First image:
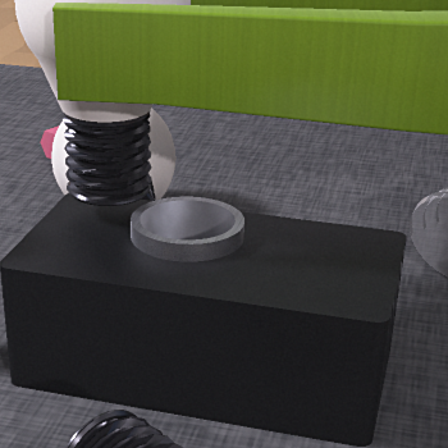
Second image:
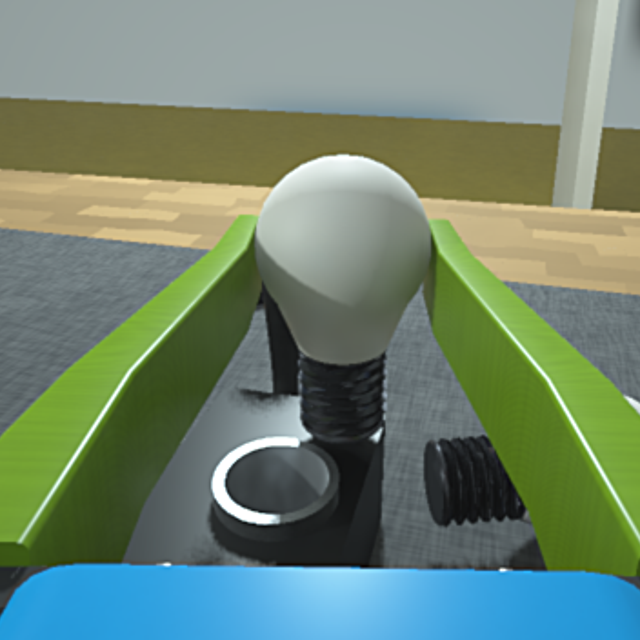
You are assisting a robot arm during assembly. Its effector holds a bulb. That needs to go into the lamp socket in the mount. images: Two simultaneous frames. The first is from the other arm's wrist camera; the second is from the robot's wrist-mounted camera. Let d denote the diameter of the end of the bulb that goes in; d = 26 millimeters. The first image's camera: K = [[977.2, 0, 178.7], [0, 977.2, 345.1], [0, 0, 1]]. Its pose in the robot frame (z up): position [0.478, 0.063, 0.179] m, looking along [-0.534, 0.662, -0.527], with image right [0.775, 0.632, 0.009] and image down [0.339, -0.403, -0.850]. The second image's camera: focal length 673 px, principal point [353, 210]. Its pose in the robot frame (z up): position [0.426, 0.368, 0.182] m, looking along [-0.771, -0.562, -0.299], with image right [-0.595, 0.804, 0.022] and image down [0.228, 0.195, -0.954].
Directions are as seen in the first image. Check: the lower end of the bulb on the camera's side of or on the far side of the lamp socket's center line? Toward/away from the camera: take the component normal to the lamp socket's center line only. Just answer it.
far side
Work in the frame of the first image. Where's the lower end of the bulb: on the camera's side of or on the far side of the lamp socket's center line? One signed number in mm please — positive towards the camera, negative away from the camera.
-18.9
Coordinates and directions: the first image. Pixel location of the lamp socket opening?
[187, 219]
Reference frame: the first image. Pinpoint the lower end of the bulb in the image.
[109, 190]
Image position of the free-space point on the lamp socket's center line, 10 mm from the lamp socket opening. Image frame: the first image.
[188, 186]
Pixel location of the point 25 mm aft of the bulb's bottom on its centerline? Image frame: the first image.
[106, 109]
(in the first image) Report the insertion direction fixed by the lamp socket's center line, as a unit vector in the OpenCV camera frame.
[-0.01, 0.85, 0.53]
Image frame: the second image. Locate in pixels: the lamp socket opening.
[276, 477]
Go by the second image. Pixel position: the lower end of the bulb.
[342, 419]
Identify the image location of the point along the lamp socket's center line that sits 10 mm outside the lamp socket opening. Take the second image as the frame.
[276, 444]
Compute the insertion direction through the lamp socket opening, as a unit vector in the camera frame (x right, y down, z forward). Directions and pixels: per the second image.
[-0.02, 0.95, 0.30]
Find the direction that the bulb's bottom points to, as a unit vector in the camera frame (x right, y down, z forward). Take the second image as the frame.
[-0.01, 0.95, 0.30]
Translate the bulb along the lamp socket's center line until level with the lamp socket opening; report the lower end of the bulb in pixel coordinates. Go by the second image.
[342, 422]
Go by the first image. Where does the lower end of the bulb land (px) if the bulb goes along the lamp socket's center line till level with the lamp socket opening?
[109, 193]
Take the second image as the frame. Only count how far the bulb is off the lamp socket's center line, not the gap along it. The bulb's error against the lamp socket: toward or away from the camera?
Away
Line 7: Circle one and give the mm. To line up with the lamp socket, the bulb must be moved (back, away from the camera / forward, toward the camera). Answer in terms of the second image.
Forward, toward the camera, 23.5 mm
